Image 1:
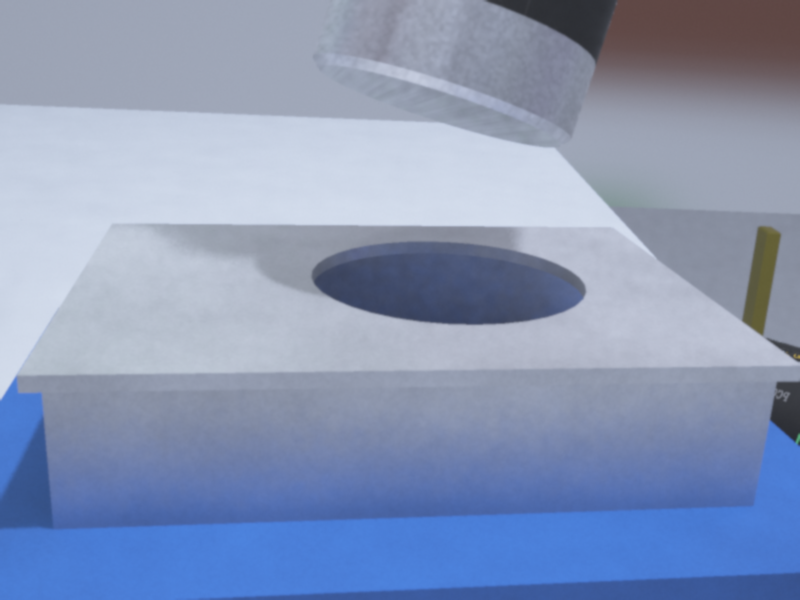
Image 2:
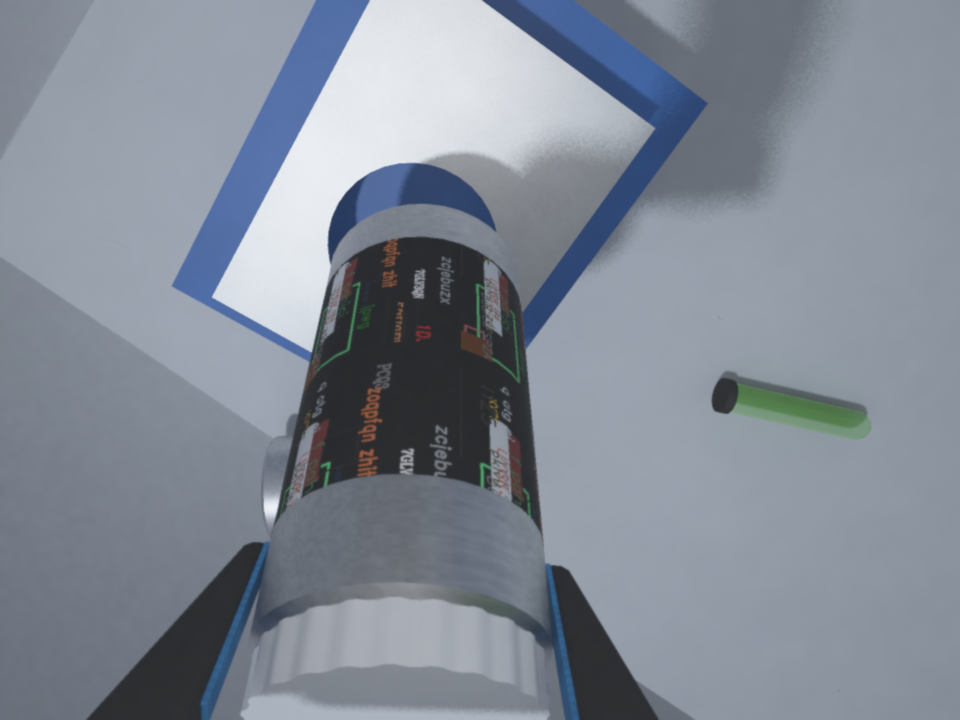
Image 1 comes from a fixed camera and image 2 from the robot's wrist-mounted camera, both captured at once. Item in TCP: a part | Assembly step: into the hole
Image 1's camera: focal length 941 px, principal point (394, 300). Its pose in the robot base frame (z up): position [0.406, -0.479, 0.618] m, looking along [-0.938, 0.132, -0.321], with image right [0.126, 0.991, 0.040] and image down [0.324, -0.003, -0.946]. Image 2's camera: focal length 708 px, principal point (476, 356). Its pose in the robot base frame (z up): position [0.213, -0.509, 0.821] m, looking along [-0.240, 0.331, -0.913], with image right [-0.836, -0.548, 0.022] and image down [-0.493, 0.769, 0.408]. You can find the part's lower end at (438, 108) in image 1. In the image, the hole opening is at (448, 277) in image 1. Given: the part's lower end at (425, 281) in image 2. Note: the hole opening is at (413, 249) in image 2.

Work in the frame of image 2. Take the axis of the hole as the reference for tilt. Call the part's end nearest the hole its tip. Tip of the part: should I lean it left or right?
Right.
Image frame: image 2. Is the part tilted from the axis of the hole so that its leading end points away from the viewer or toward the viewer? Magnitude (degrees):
Toward, 19.8 degrees
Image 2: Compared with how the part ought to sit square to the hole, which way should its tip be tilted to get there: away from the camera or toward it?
Away from the camera
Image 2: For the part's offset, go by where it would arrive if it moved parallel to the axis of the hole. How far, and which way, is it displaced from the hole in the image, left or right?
6.4 mm right
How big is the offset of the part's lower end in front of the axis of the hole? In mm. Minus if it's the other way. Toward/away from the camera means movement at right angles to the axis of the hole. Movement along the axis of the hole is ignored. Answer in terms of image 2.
1.4
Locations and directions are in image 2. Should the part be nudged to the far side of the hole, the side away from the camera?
Yes
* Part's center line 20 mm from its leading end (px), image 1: (465, 26)
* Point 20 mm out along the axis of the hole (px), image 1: (452, 197)
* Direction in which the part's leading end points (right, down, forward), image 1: [-0.30, 0.95, 0.09]
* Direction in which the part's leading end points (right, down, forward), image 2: [-0.01, -0.70, 0.72]
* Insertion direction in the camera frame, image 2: [-0.02, -0.41, 0.91]
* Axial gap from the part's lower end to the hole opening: 40.4 mm
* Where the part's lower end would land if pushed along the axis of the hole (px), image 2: (429, 249)
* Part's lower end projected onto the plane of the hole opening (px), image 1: (430, 271)
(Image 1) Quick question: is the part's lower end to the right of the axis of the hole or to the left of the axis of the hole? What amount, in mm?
Left, 4.6 mm
